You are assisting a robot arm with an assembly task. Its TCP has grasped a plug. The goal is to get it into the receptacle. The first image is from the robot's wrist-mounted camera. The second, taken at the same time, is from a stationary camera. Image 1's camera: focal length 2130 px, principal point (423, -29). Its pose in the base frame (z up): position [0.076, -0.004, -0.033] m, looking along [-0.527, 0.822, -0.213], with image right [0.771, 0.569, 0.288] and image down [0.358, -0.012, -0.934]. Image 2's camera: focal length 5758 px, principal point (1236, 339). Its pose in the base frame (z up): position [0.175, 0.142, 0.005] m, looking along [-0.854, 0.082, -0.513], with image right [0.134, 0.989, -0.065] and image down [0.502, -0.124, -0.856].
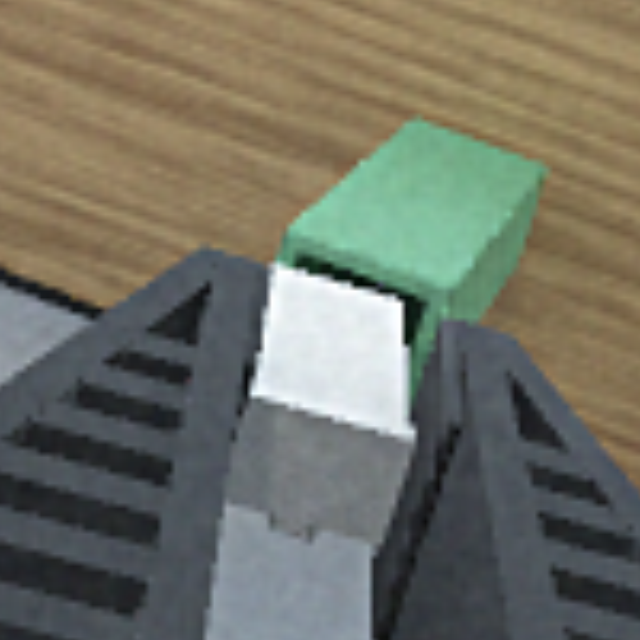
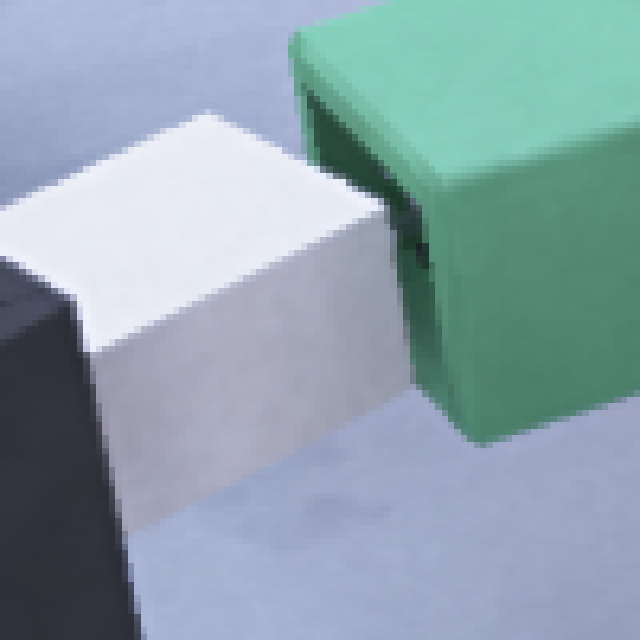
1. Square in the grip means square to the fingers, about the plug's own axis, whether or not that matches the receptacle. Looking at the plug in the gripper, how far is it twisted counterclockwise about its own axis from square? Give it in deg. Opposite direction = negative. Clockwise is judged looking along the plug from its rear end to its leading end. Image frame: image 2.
0

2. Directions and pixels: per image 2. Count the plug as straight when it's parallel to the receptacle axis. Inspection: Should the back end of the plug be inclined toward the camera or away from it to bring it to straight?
The back end should be inclined 13° away from the camera.

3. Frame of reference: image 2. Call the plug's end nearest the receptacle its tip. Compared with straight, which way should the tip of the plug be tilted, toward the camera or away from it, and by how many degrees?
Toward the camera, 13°

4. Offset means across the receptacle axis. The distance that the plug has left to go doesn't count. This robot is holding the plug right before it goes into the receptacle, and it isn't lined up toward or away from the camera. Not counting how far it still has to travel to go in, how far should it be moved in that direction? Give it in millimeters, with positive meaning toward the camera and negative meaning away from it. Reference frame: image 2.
+1.3 mm

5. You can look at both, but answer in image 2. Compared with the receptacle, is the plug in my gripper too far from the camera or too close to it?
It's too far from the camera.
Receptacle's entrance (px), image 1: (349, 320)
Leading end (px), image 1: (325, 325)
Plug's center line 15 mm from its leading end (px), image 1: (318, 408)
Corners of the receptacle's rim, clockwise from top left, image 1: (299, 250), (428, 300), (399, 391), (271, 341)
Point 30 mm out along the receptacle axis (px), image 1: (222, 461)
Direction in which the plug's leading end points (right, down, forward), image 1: [-0.01, -0.23, 0.97]
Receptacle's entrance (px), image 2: (377, 239)
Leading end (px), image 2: (317, 245)
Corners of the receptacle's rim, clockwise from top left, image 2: (304, 83), (421, 204), (452, 398), (336, 272)
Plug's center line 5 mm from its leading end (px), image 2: (203, 302)
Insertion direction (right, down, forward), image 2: [0.87, -0.30, 0.40]
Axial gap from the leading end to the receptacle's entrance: 1.8 mm
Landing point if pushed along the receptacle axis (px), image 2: (364, 230)
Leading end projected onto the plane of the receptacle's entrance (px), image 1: (332, 317)
